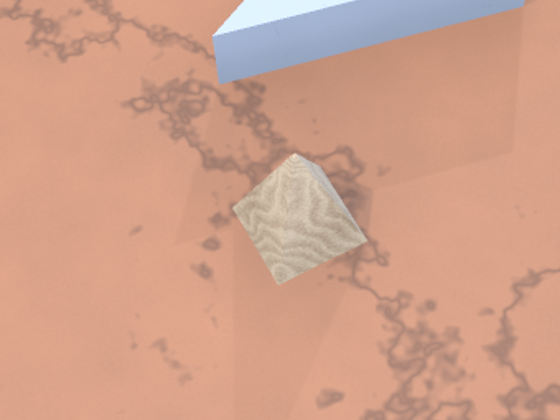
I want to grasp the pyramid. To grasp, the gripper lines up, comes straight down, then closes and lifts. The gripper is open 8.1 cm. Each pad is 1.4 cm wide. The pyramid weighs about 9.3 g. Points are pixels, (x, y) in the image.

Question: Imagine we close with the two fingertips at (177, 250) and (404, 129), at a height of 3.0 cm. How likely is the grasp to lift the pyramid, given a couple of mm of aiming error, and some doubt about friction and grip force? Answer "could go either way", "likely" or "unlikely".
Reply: likely
